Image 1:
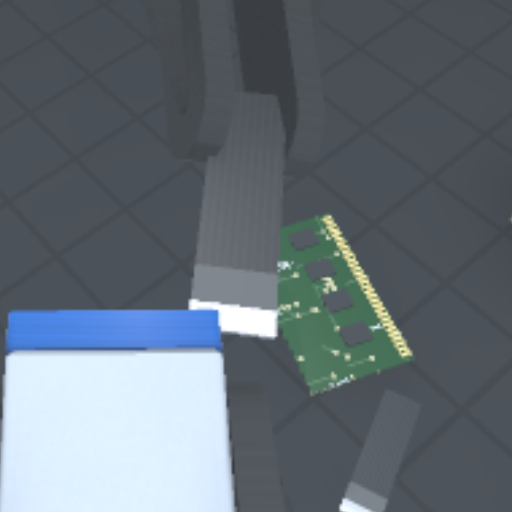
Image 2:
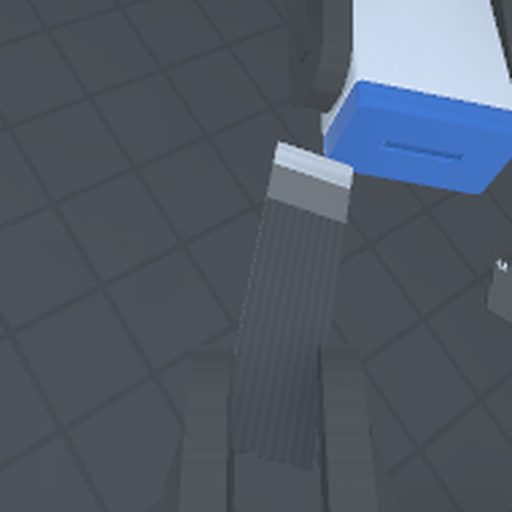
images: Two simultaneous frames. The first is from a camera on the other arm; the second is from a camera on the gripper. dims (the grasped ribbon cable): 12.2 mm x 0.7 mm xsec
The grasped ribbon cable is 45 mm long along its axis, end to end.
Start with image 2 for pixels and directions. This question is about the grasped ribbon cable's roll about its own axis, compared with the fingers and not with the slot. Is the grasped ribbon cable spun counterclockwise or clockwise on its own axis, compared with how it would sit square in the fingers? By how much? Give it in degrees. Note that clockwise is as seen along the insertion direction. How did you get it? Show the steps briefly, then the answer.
Across its tip, its midline runs from [278, 142] to [352, 168]
Square in the fingers, that would run from [275, 150] to [355, 161]
So it's rolled about 19° clockwise
Answer: 19° clockwise

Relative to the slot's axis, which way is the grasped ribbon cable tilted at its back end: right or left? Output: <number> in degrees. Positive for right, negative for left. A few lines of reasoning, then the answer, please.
Tip at [315, 155]
30 mm back along its center line: [283, 340]
If it were straight, that would be at [326, 341]
The difference has a component of 42.3 px left
At about 7.66 px/mm, that's 42.3 / 7.66 = 5.5 mm
Its back end leans asin(5.5 / 30) = 11° that way, so its tip points right
Answer: -11

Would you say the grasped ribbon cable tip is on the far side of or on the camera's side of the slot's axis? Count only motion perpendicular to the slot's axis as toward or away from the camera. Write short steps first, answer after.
Image 2: tip at [315, 155], slot at [423, 152]
Image 1: tip at [231, 332], slot at [113, 333]
Let g be the gap along the axis, d the offset away from image 2's camera, and s the offset to the right in image 2
s ≈ -16.3 mm
In image 2 it looks -1.8 mm out along the axis: 0.8 g + 0.59 d + 0.04 s = -1.8
In image 1 it looks 0.0 mm out along the axis: 0.93 g - 0.33 d + 0.16 s = 0.0
Solving: g = 1.4 mm, d = -3.9 mm
Answer: Camera's side

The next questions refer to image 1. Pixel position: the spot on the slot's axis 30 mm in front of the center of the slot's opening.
[111, 148]

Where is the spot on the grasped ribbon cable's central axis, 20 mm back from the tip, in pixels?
[241, 214]

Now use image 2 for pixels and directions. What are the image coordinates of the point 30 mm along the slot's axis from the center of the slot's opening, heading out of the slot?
[452, 334]

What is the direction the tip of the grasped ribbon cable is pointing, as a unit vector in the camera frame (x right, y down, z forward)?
[0.19, -0.75, 0.63]

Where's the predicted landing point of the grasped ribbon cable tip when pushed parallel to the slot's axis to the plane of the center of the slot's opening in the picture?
[315, 147]

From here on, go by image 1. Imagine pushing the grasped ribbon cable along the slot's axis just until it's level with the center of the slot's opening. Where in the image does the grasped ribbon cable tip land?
[232, 342]

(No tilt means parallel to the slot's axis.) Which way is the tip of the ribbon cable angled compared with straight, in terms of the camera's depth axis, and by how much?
Toward the camera, 5°

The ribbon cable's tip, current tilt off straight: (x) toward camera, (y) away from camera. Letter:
x
